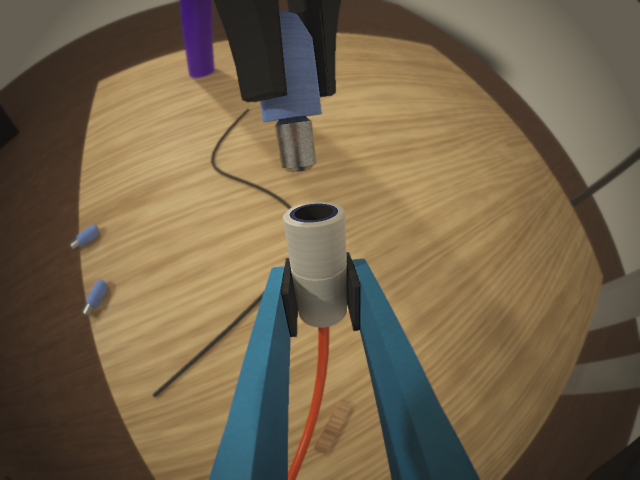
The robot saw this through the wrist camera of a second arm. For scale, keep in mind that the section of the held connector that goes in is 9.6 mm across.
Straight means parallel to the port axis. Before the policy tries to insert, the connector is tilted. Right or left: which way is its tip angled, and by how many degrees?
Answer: Right, 2 degrees
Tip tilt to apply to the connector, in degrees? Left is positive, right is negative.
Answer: +2°
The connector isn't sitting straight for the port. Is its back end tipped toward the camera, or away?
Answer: Away
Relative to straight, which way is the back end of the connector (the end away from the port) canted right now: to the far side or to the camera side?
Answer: Far side
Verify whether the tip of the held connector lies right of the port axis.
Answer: no
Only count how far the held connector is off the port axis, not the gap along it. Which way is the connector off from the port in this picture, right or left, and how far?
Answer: Left, 2.6 mm
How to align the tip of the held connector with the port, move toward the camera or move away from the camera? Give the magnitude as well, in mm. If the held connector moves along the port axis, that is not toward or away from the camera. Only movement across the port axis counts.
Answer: toward, 6.3 mm
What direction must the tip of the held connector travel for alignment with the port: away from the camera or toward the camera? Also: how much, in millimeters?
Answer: toward, 6.3 mm
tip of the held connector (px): (299, 169)
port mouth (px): (313, 212)
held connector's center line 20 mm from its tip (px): (289, 95)
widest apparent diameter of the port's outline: 39 px
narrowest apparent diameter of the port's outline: 15 px
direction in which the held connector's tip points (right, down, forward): [0.12, 0.87, 0.47]
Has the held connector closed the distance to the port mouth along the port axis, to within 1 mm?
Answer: no
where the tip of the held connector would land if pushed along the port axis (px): (303, 204)
